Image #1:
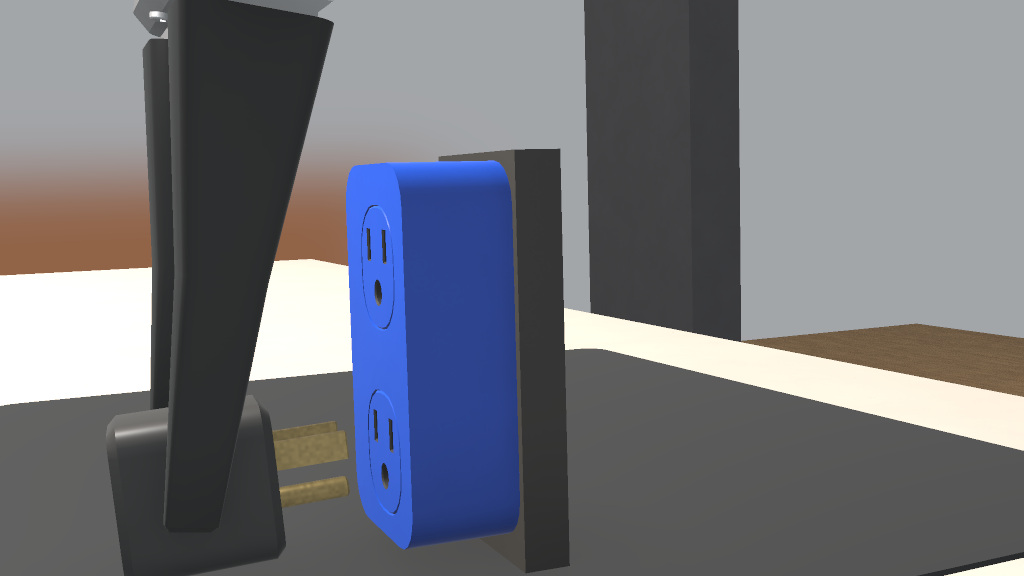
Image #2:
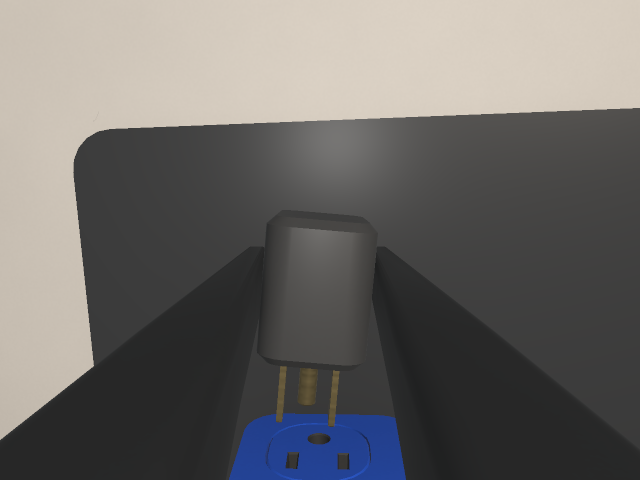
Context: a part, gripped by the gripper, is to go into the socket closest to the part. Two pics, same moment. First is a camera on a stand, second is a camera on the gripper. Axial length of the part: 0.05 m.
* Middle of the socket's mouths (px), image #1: (384, 451)
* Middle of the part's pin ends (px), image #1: (345, 460)
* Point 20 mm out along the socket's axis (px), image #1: (300, 461)
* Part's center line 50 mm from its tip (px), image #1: (117, 499)
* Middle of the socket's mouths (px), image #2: (318, 450)
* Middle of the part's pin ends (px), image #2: (305, 412)
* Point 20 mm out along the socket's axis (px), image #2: (318, 376)
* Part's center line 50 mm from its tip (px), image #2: (322, 217)
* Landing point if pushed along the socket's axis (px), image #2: (305, 449)
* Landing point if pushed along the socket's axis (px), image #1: (388, 455)
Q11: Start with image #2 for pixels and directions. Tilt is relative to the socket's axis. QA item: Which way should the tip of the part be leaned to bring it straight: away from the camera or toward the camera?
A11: The tip should be leaned 4° away from the camera.
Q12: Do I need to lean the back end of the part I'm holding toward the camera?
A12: Yes.
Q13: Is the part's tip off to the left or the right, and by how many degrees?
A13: The left, 5°
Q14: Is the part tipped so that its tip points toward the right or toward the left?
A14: Its tip points toward the left.
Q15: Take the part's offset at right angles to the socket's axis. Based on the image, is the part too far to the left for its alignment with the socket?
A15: Yes
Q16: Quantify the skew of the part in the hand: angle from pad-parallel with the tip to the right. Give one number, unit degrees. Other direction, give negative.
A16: -5
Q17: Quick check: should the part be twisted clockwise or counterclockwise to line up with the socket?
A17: clockwise
